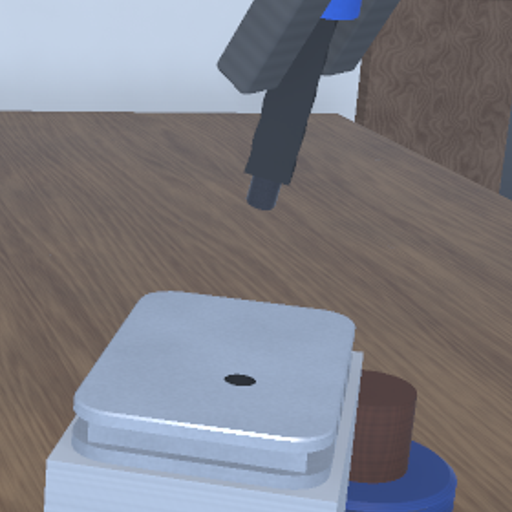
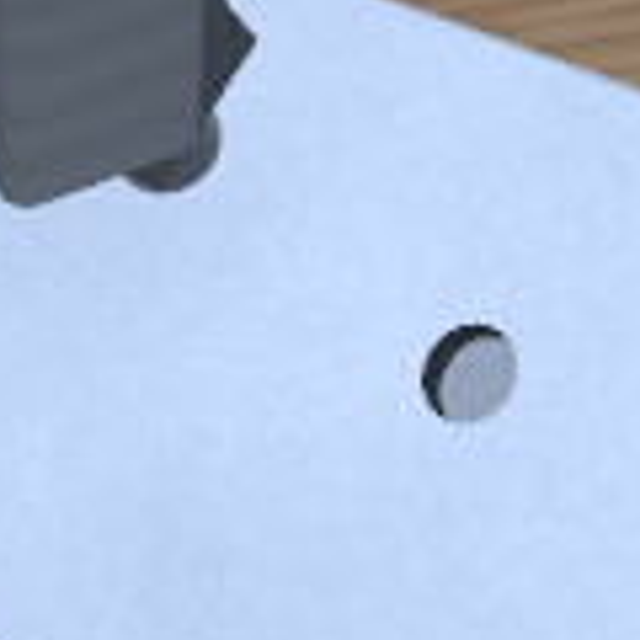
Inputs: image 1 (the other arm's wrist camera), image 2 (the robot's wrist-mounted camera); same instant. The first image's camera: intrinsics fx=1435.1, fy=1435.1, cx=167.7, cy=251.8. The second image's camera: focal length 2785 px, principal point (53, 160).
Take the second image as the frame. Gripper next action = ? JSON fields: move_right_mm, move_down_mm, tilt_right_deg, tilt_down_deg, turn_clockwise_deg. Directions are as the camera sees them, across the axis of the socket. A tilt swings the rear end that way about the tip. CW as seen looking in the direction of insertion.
{"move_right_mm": 0.4, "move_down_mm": 1.0, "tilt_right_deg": -14, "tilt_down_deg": 3, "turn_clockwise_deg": 0}
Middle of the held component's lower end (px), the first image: (260, 203)
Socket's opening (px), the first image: (240, 380)
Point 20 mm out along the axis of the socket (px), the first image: (250, 263)
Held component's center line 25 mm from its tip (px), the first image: (301, 56)
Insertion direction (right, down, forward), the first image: [-0.07, 0.96, 0.28]
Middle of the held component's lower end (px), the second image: (168, 145)
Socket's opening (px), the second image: (469, 373)
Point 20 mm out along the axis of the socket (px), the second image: (285, 241)
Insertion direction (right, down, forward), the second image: [0.52, 0.35, 0.78]
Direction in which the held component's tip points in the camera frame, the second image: [0.30, 0.45, 0.84]
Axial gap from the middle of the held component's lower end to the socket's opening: 29.7 mm
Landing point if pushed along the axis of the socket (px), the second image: (459, 356)
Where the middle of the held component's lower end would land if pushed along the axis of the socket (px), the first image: (244, 378)
